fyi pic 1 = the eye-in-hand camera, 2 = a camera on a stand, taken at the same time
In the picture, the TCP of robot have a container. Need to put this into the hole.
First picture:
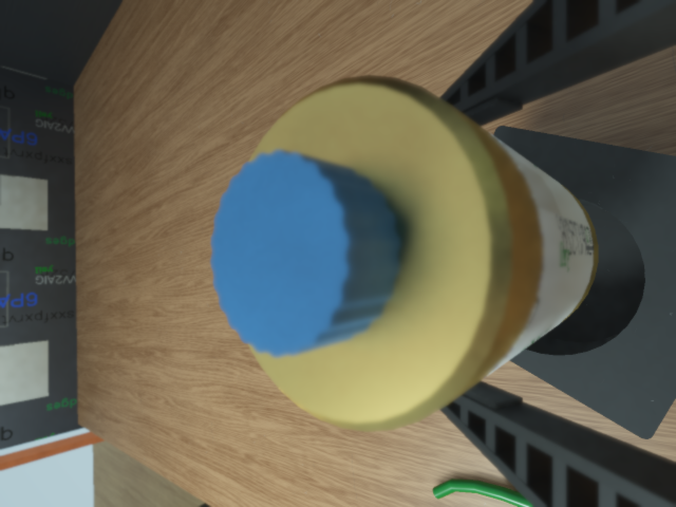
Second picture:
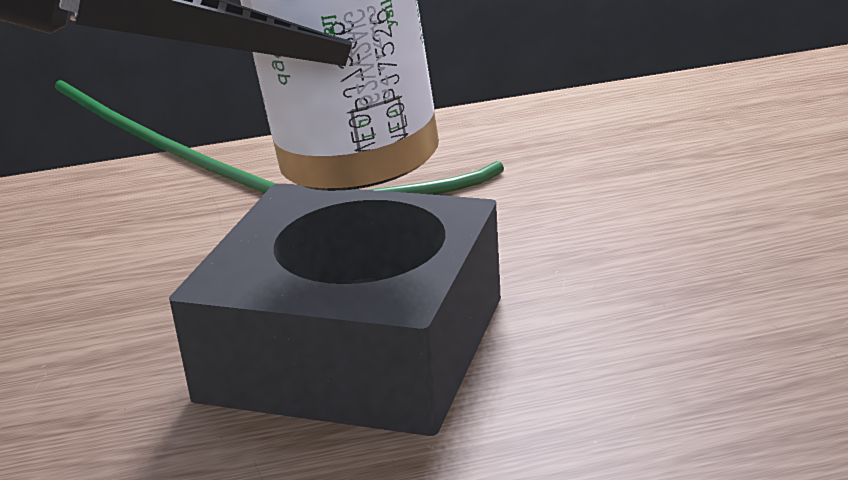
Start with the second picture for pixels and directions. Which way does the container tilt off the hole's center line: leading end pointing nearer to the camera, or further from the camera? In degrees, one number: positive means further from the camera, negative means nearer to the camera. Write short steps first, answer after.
Leading end at (359, 156)
50 mm back along its center line: (334, 24)
If it were straight, that would be at (345, 23)
The difference has a component of 1.0 px further from the camera
At about 0.91 px/mm, that's 1.0 / 0.91 = 1.1 mm
Its tail end leans asin(1.1 / 50) = 1° that way, so its leading end points nearer to the camera
So: -1
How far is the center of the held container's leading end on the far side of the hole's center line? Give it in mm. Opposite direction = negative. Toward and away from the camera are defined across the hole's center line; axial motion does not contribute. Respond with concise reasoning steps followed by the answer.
The second picture: leading end at (359, 156), hole at (359, 239)
The first picture: leading end at (500, 253), hole at (544, 274)
Let g be the gap along the axis, d the offset away from the second picture's camera, and s the offset to the right in the second picture
s ≈ 3.6 mm
In the second picture it looks 29.6 mm out along the axis: 0.88 g + 0.48 d = 29.6
In the first picture it looks -8.4 mm across the axis (down is positive): 1.0 d - 0.09 s = -8.4
Solving: g = 38.0 mm, d = -8.1 mm
So: -8.1
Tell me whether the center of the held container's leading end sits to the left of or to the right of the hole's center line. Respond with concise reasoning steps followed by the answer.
Leading end at (359, 156), hole at (359, 239)
Gap along the axis ≈ 38.1 mm
Pushed straight in, it lands at (369, 248)
Its miss has a component of 9.3 px to the right
Scale that way ≈ 2.63 px/mm
Offset = 9.3 / 2.63 = 3.5 mm
So: right
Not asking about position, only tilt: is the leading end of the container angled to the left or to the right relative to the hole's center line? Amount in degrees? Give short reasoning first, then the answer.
Leading end at (359, 156)
50 mm back along its center line: (334, 24)
If it were straight, that would be at (345, 23)
The difference has a component of 11.1 px to the left
At about 2.93 px/mm, that's 11.1 / 2.93 = 3.8 mm
Its tail end leans asin(3.8 / 50) = 4° that way, so its leading end points to the right
So: 4° right
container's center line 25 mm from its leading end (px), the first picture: (474, 253)
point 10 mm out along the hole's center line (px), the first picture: (536, 275)
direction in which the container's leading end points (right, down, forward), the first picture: [0.64, 0.00, 0.77]
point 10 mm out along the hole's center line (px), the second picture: (356, 216)
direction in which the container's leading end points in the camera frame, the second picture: [0.15, 0.87, 0.47]
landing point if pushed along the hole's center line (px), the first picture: (535, 255)
